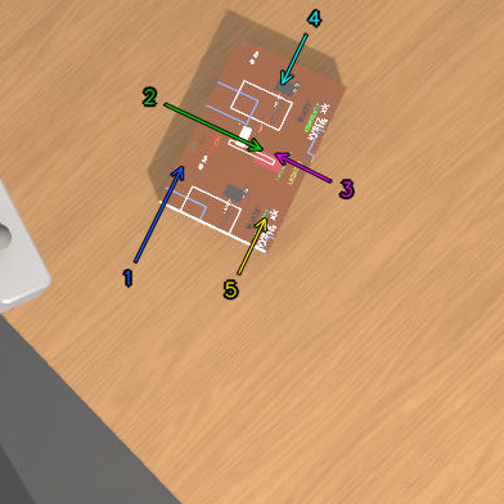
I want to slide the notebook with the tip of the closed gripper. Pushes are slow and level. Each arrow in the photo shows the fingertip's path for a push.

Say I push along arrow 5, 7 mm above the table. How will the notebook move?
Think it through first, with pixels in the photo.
The push goes from (238, 273) to (264, 219).
In the photo, it goes mostly up.
The center of mass is at (253, 144).
The push's line passes right of the center of mass.
Pushing up, right of the center of mass, turns it counterclockwise.
Answer: It slides, and turns counterclockwise by about 10° (seen from above).
